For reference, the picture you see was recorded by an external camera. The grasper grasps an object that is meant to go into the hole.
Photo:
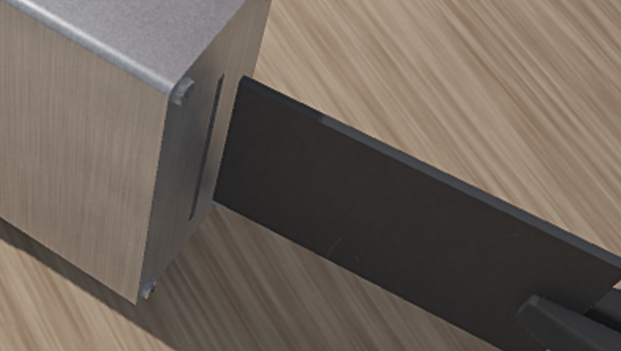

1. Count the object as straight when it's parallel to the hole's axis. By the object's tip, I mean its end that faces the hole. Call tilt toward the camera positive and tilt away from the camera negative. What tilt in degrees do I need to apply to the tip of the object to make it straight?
-4.1°
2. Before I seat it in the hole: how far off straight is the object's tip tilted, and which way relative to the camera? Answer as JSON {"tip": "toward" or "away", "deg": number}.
{"tip": "toward", "deg": 4.1}
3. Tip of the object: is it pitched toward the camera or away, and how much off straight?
Toward, 4.1°
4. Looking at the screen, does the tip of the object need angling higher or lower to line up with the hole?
Higher
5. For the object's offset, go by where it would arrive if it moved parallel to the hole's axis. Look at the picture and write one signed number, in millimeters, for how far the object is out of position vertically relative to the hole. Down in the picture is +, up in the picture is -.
-5.4 mm
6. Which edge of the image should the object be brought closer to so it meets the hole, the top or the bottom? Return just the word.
bottom
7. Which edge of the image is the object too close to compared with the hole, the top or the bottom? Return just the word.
top
